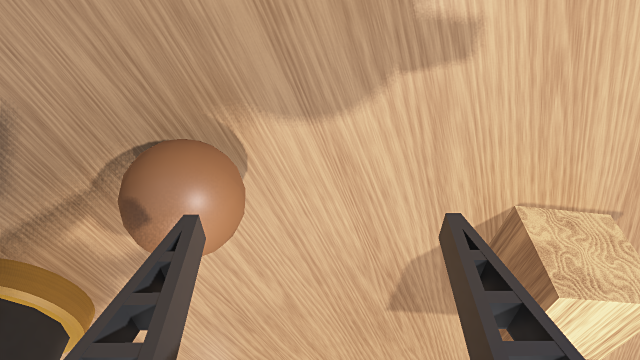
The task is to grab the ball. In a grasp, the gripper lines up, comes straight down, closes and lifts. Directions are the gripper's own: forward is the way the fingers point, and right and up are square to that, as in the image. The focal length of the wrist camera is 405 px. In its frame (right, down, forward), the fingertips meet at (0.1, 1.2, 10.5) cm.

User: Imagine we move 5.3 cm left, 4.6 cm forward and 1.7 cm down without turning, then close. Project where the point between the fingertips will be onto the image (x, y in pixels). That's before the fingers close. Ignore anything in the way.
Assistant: (178, 161)

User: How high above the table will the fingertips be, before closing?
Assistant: 2.8 cm

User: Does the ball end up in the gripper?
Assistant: No.

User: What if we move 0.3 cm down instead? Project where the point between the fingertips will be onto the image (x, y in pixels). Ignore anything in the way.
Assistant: (322, 234)

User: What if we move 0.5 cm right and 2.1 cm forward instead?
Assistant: (340, 171)
